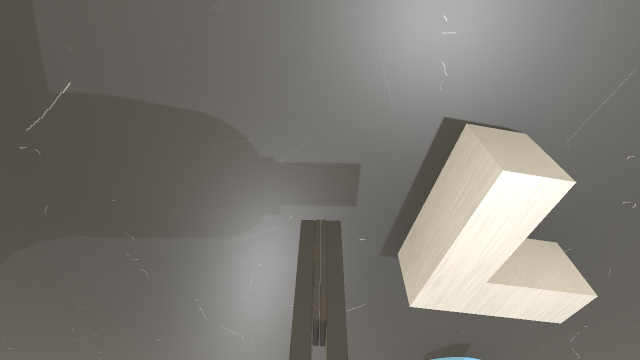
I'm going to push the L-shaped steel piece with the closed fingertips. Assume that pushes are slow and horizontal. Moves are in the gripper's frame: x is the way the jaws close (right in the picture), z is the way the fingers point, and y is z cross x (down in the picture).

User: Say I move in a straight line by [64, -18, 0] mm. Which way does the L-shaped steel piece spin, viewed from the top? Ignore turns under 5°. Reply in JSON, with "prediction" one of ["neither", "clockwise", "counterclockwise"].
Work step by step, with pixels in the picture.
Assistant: The push goes from [320, 233] to [504, 201].
In the picture, it goes mostly right.
The center of mass is at [483, 248]. Projected to the push's height, it's at [491, 265].
The push's line passes above the center of mass.
Pushing right, above the center of mass, turns it clockwise.
Answer: {"prediction": "clockwise"}

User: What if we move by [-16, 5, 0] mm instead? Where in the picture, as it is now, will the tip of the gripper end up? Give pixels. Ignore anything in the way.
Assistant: [280, 241]

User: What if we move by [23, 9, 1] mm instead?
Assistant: [376, 246]

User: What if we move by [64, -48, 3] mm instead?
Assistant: [541, 119]

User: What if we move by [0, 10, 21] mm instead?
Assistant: [321, 213]

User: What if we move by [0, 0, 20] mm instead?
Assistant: [321, 198]
